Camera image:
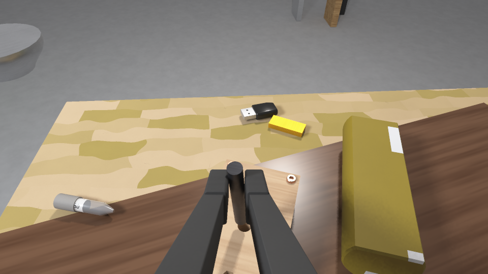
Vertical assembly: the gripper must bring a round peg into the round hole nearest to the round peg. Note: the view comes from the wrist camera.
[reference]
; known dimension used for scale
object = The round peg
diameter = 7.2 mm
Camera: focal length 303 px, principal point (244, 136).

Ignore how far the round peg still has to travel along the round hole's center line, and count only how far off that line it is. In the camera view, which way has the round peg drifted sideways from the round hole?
To the left
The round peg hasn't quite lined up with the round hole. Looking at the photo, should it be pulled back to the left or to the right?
It should be pulled back to the right.
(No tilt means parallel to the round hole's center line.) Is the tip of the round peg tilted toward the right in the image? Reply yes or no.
yes
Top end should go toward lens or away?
away
